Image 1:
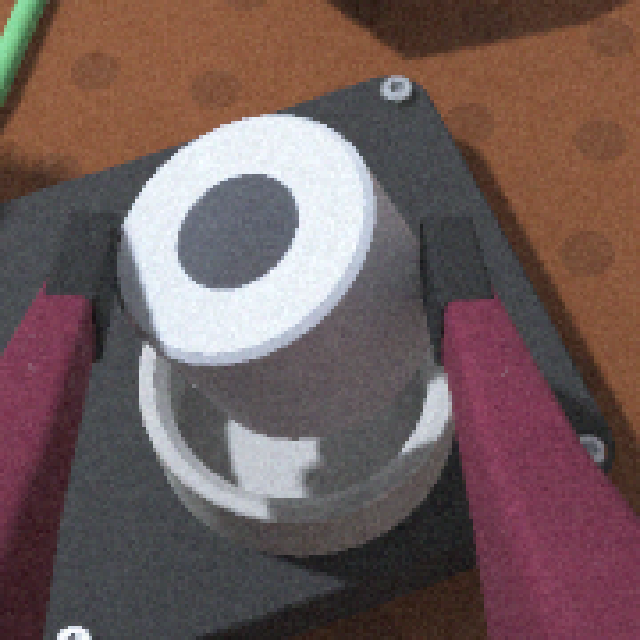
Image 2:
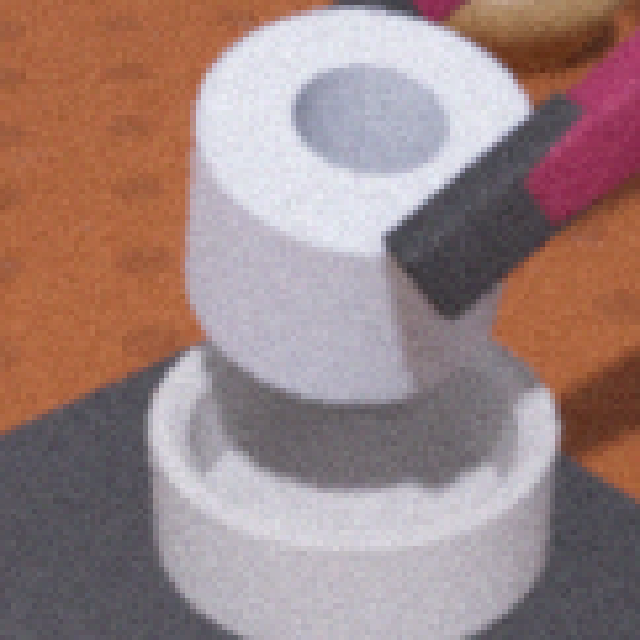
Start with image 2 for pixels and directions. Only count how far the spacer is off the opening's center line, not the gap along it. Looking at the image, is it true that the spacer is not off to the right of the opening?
Yes
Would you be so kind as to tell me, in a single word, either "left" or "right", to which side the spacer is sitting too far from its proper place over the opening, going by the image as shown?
left
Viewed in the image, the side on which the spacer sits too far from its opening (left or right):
Left
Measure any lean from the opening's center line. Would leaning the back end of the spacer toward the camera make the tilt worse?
Yes
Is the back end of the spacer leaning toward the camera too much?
Yes
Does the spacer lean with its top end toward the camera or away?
toward
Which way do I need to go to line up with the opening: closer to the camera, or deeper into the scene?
Closer to the camera.
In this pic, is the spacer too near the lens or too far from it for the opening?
Too far
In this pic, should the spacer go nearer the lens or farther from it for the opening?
Nearer
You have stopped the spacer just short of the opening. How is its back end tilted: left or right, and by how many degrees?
Right, 6.2°
